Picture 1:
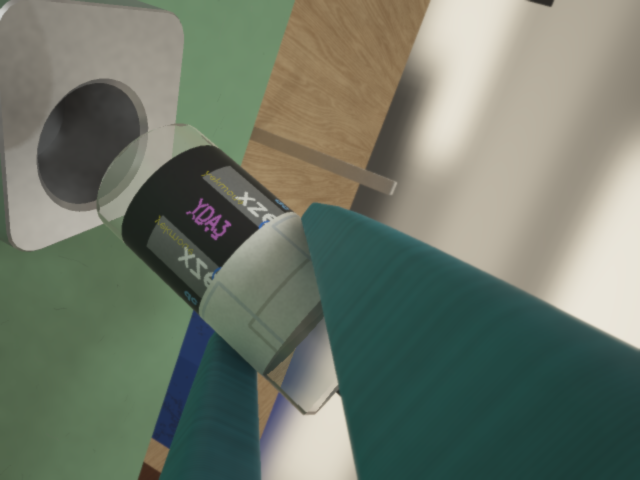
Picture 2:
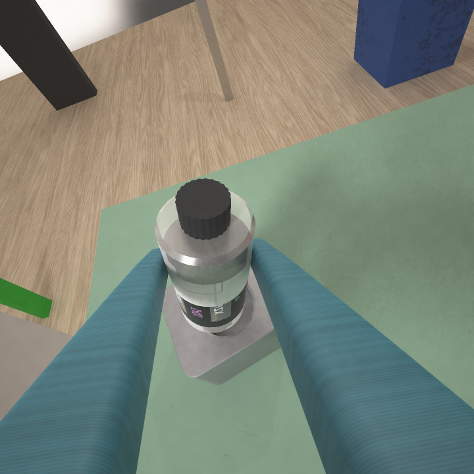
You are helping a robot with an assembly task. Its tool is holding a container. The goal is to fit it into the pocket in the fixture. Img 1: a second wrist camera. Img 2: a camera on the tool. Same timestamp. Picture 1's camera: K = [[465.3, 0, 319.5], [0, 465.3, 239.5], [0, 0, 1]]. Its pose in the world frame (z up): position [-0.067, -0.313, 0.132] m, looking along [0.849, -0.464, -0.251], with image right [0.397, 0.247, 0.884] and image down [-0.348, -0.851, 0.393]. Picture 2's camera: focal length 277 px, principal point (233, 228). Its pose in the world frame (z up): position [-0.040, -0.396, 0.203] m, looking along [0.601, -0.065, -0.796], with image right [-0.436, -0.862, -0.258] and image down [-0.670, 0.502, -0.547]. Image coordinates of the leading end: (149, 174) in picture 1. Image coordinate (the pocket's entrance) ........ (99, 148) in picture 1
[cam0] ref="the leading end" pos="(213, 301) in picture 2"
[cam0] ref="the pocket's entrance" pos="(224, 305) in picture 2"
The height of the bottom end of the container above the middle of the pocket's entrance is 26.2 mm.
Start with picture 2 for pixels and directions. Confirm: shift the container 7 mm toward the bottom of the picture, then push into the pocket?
Not yet. That move goes the wrong way. Tilt the container's rear end 16 degrees left and 2 degrees toward the bottom of the picture, pivoting on its leading end. Shift the container 7 mm toward the top of the picture. Then guide it straight in.

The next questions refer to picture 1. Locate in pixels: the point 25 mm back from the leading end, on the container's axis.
(208, 226)

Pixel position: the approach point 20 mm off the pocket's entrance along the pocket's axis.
(147, 169)

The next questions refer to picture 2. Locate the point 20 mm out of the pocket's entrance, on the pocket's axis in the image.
(215, 295)

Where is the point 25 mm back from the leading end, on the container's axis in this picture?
(211, 284)

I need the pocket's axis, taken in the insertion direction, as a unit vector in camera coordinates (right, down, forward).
[0.26, 0.55, 0.80]

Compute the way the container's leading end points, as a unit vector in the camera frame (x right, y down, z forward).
[-0.02, 0.60, 0.80]

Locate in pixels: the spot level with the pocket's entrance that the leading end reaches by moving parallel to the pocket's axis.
(225, 314)

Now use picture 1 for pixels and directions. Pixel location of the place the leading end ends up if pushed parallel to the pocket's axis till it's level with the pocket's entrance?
(84, 144)

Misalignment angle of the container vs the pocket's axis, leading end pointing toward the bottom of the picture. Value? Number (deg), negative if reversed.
-16

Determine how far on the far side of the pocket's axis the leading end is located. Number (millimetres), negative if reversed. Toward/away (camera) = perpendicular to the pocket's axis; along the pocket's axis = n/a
-6

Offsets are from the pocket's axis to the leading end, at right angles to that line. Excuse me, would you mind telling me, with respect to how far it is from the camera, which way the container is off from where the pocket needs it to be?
Too near the camera
